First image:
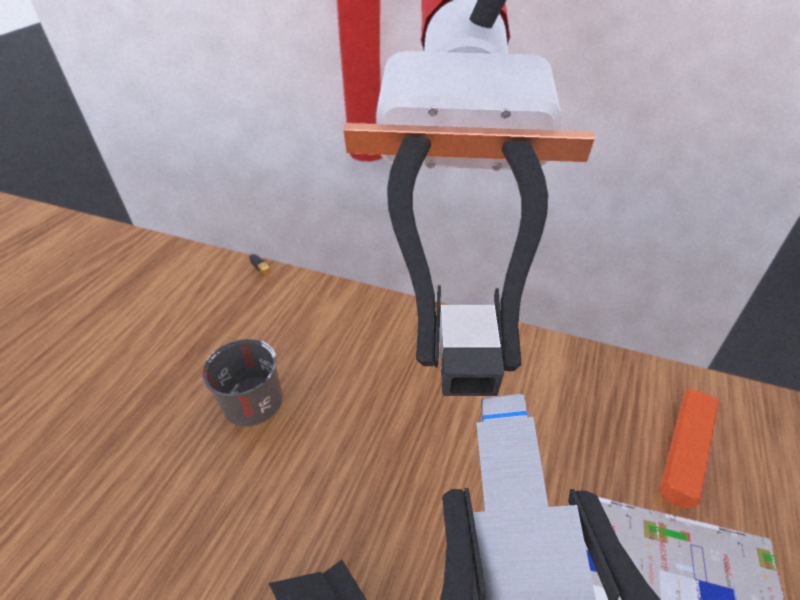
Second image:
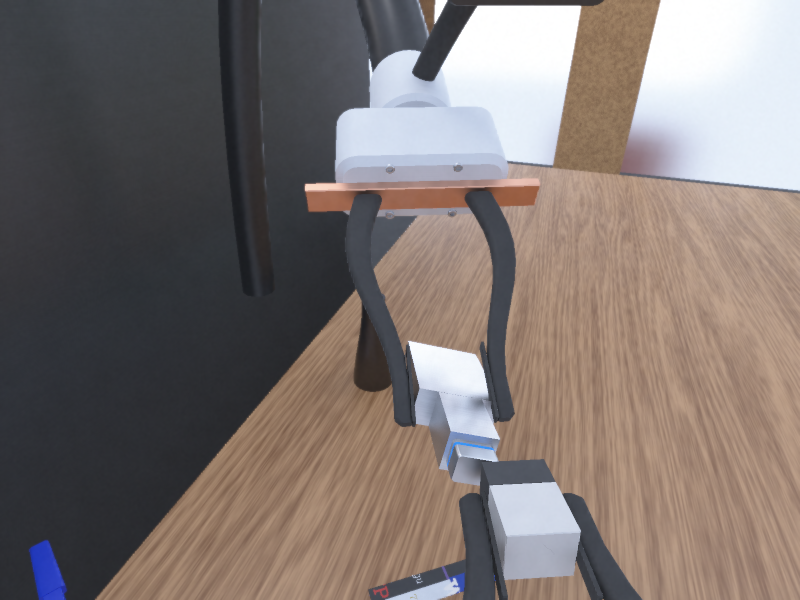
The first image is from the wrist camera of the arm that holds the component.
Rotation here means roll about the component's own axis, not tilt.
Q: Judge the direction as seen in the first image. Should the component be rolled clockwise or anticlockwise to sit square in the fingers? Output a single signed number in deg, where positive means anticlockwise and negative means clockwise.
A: -14.9
